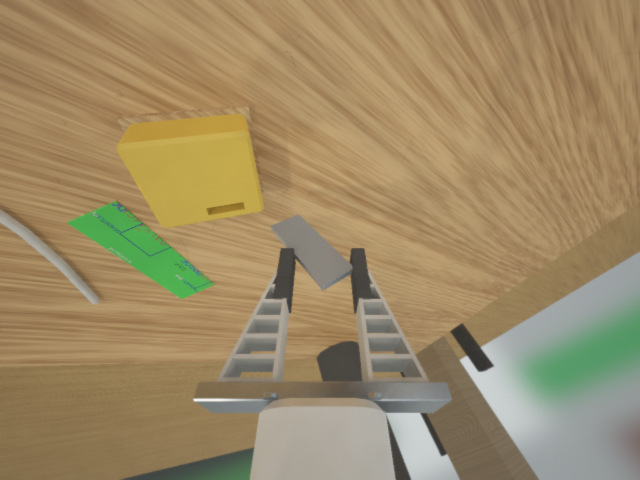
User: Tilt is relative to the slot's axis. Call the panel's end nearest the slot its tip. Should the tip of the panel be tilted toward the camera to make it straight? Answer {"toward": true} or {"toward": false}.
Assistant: {"toward": true}
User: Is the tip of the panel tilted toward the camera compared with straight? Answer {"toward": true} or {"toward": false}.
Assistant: {"toward": false}
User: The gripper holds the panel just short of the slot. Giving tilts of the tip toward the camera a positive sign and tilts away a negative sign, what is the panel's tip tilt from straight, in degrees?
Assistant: -2°
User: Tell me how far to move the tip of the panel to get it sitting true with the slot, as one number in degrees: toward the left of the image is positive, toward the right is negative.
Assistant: -18°
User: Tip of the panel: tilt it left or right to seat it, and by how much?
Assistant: Right by 18°
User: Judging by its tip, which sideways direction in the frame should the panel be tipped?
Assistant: Right
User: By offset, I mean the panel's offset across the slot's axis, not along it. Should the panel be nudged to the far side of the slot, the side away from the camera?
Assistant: No
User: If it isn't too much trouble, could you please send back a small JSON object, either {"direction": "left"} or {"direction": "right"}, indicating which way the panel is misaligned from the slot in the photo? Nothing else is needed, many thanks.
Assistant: {"direction": "right"}
